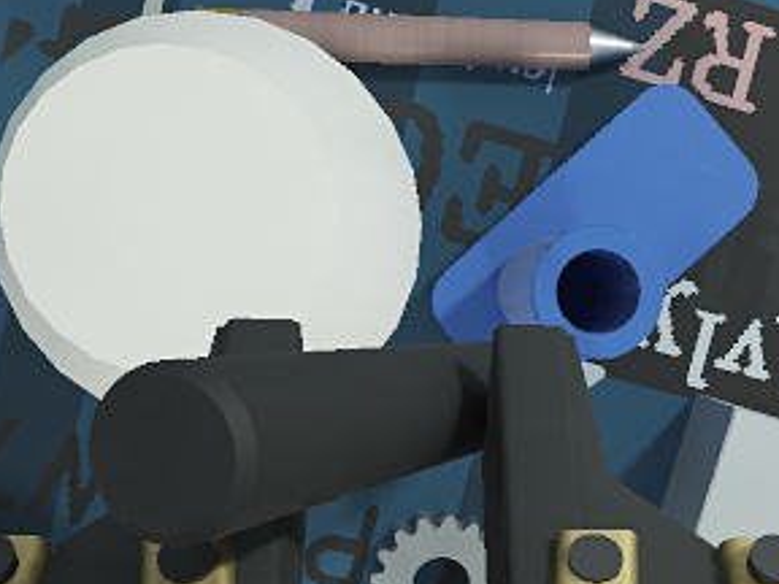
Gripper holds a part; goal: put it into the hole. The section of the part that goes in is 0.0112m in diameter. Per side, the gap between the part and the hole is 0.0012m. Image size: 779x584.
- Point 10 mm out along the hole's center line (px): (607, 292)
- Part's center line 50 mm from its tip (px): (510, 389)
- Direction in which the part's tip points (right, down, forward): [0.24, -0.07, 0.97]
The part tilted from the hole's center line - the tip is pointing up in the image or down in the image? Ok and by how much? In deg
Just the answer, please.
Down, 1 deg
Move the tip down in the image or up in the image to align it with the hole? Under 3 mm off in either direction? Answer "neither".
Up
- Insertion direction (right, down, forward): [-0.11, -0.10, 0.99]
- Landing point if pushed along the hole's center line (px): (597, 372)
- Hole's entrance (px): (598, 291)
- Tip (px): (598, 372)
